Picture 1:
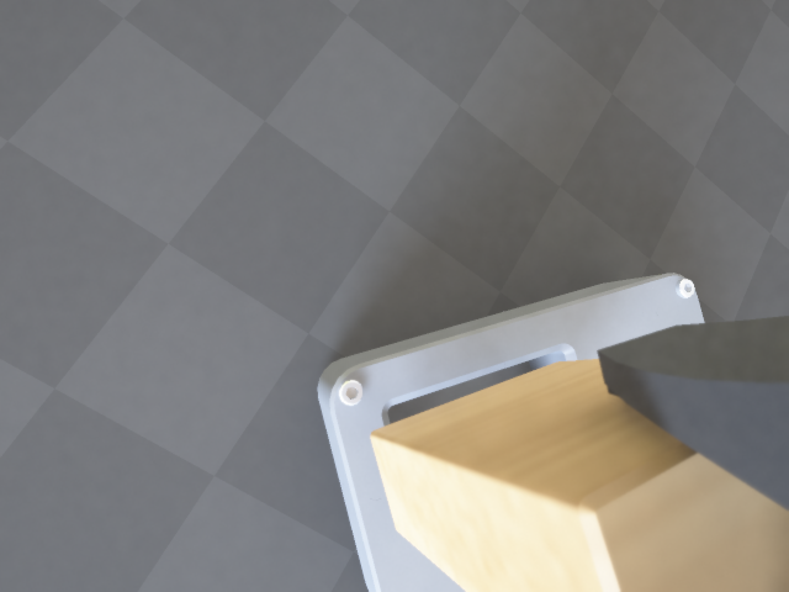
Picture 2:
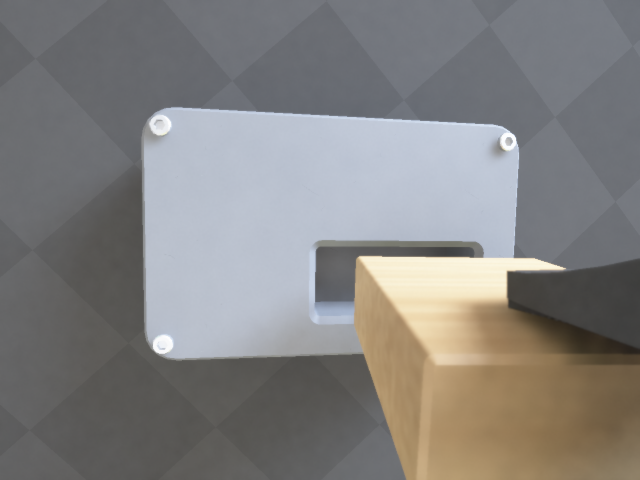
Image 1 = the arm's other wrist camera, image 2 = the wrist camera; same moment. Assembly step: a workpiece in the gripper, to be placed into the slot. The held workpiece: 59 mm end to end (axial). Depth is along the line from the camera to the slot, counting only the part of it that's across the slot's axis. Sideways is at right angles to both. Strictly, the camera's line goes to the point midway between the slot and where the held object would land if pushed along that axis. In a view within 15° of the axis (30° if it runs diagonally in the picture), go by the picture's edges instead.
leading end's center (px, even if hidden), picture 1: (485, 437)
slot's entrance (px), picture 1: (494, 418)
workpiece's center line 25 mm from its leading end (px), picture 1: (564, 454)
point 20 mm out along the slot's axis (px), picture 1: (542, 436)
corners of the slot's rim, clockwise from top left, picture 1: (388, 408), (567, 349), (588, 427), (411, 498)
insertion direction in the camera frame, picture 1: [-0.27, 0.08, 0.96]
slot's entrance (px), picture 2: (398, 282)
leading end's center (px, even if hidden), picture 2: (443, 292)
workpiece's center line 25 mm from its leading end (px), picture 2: (488, 327)
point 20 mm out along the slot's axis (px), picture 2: (426, 296)
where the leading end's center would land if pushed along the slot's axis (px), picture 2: (425, 284)
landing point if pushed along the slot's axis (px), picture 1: (462, 427)
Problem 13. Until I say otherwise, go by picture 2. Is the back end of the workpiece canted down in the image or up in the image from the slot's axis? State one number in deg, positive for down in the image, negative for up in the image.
7
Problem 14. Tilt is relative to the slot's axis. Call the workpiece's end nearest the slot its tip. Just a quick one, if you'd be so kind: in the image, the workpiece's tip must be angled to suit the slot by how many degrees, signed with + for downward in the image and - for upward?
+7°
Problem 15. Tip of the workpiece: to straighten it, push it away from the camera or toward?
Toward
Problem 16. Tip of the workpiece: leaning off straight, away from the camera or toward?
Away
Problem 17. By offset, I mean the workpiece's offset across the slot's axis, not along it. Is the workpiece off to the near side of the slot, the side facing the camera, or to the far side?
far
